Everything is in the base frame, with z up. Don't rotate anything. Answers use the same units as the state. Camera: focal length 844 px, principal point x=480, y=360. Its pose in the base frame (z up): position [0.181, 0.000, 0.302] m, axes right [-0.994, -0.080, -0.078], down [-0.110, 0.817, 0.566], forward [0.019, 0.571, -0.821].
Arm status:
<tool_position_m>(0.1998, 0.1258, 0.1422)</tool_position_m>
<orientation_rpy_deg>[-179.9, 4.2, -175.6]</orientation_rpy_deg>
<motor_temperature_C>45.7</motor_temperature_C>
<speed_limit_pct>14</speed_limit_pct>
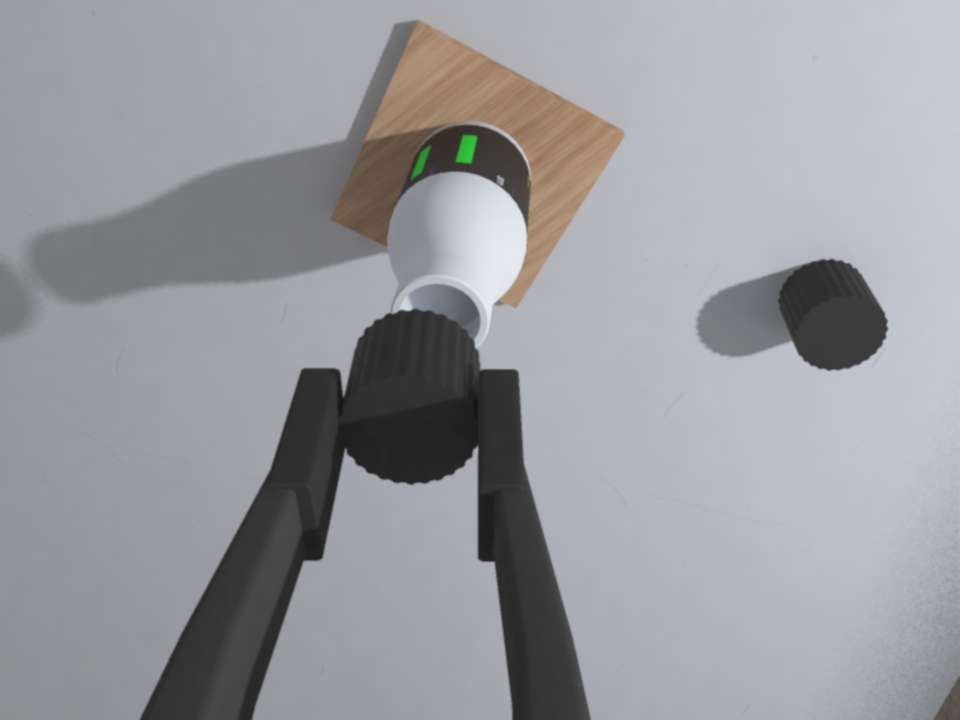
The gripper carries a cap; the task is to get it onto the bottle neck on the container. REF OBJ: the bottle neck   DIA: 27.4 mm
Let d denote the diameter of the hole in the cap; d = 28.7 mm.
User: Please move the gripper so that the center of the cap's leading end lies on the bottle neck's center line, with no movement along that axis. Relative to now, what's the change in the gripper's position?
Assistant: (-0.0038, -0.0034, 0.0000)
